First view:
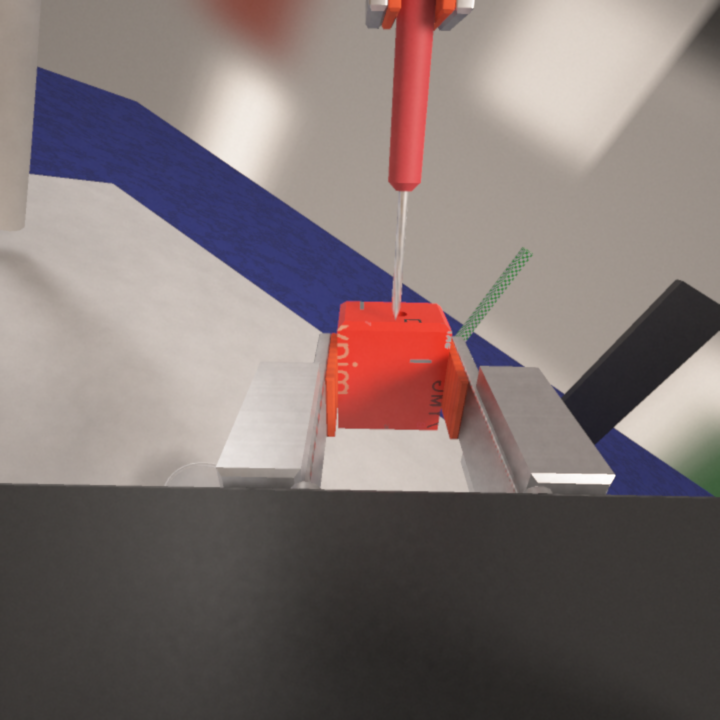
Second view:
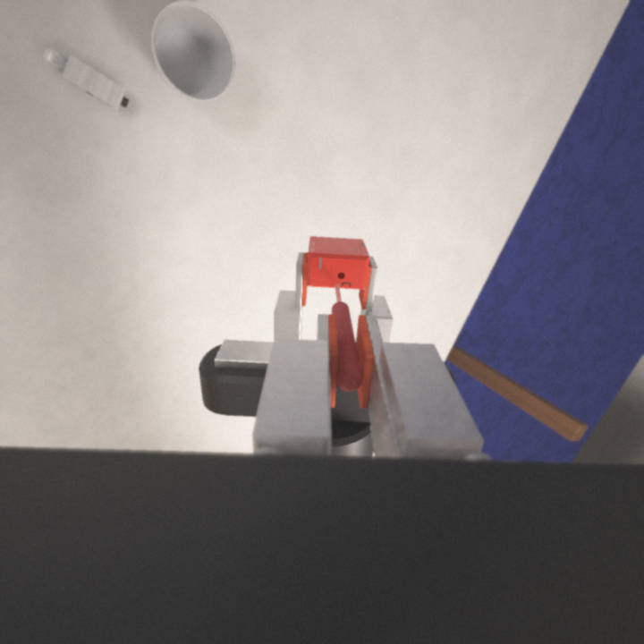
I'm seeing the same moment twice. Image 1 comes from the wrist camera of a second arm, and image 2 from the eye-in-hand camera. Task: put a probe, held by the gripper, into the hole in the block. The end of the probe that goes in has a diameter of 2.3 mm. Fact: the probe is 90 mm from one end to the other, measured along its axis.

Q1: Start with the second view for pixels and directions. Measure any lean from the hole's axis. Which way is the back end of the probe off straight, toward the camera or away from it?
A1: Toward the camera, by 3°.
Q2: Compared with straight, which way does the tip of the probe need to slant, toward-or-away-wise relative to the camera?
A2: Toward the camera
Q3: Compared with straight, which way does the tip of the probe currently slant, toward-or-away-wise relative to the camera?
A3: Away from the camera
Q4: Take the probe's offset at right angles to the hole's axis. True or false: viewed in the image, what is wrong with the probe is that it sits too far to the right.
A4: False
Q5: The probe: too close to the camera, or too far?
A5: Too far
